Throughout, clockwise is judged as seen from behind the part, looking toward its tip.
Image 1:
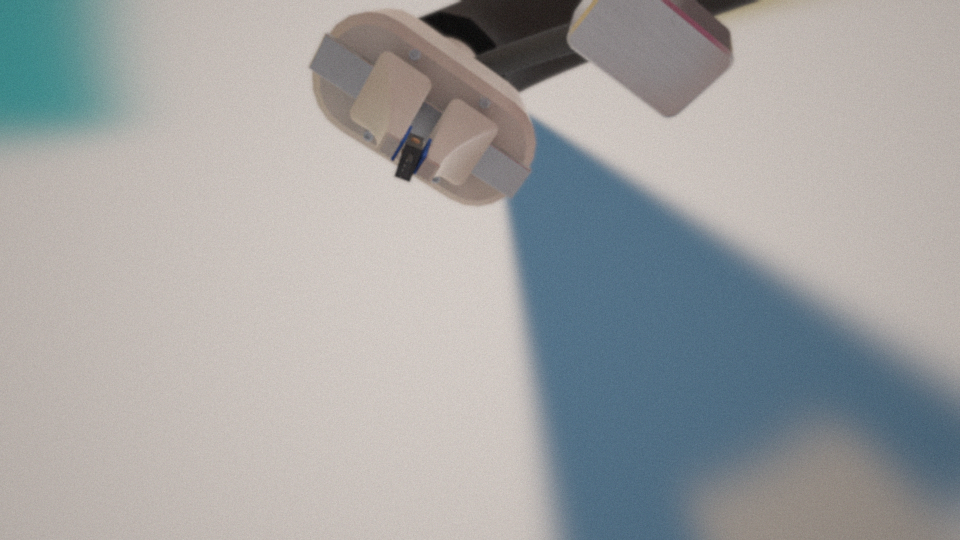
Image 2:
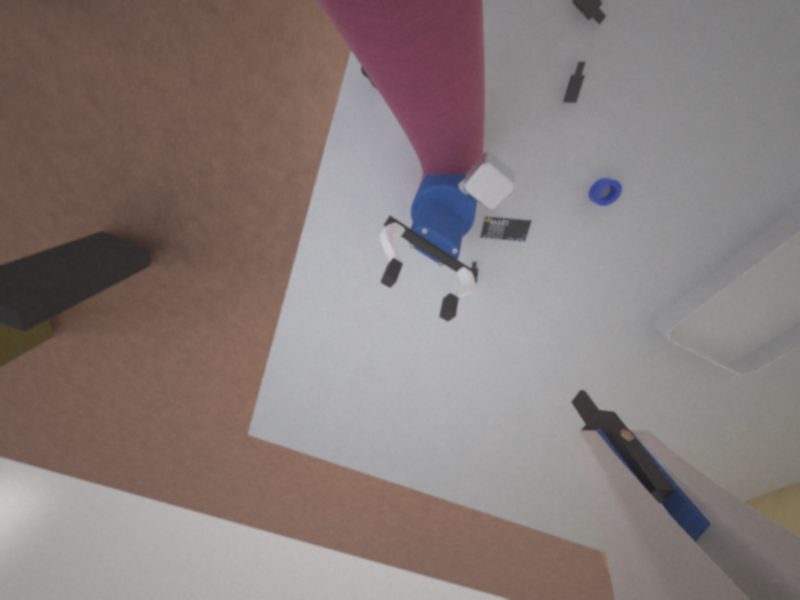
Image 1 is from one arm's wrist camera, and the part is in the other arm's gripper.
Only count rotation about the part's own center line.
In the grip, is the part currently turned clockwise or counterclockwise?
Clockwise
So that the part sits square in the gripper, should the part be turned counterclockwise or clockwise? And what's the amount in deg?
11 degrees counterclockwise
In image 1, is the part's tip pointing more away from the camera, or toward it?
Toward
